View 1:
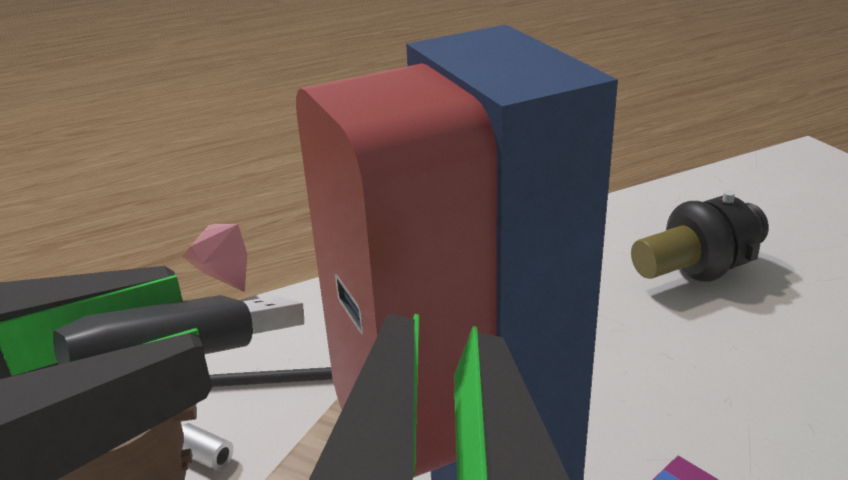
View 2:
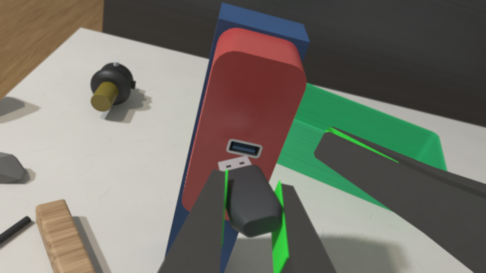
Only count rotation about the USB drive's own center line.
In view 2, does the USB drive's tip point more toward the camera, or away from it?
Away
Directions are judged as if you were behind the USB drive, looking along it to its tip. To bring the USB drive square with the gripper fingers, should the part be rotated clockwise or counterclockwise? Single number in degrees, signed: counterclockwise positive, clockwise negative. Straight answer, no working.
-24
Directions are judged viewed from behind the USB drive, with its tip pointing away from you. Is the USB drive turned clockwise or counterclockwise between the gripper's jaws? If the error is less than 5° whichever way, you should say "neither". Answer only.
Counterclockwise
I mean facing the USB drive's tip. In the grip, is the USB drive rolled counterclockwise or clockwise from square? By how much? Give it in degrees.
24° clockwise
